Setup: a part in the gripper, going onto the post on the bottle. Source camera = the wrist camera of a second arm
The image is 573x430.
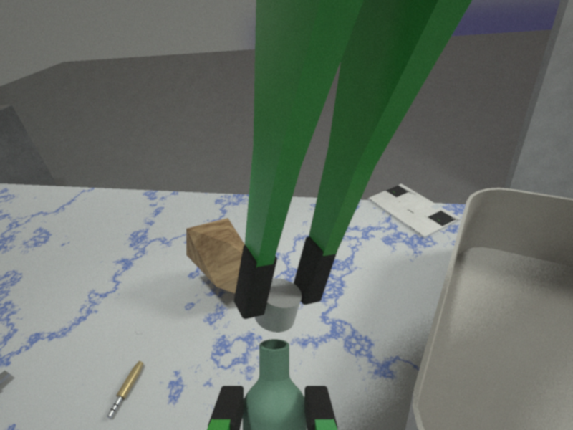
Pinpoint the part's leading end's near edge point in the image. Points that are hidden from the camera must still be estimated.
(272, 332)
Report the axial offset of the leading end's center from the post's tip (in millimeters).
9.1 mm
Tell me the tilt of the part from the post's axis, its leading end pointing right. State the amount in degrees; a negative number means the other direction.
-11
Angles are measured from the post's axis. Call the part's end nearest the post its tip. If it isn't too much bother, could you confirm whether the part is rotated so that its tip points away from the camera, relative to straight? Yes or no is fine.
Yes
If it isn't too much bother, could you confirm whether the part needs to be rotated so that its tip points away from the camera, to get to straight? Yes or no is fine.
No
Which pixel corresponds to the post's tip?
(274, 344)
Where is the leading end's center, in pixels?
(274, 317)
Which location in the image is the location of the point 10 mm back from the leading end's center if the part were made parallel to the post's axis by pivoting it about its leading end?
(274, 289)
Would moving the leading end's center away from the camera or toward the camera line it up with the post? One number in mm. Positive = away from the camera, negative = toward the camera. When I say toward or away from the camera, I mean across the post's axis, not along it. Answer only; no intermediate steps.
-1.9
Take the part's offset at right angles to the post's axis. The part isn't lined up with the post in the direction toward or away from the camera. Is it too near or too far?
Too far
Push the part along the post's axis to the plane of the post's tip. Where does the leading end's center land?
(274, 342)
